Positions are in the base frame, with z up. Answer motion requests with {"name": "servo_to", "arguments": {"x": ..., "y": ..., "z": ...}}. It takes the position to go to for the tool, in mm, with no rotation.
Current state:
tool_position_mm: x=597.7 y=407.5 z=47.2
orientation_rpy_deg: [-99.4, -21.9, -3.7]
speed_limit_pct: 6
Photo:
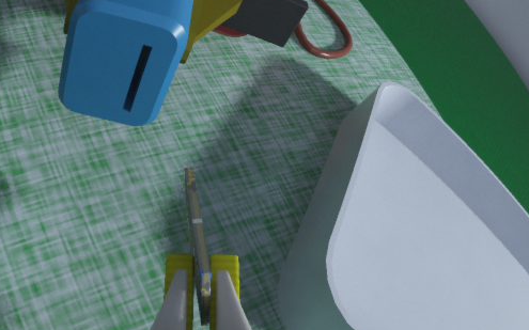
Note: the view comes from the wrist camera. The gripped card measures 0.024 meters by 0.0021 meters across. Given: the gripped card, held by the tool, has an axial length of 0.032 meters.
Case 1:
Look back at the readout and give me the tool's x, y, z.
x=597.7 y=407.5 z=47.2
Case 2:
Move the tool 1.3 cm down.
{"name": "servo_to", "arguments": {"x": 597.7, "y": 407.5, "z": 34.2}}
